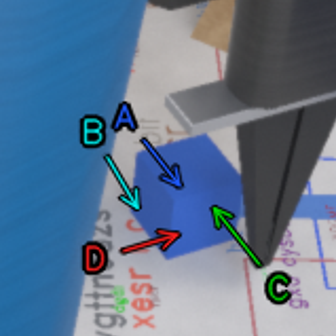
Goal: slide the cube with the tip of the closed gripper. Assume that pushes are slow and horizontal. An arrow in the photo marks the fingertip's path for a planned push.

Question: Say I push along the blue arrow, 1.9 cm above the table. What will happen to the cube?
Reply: It slides along with almost no turn.
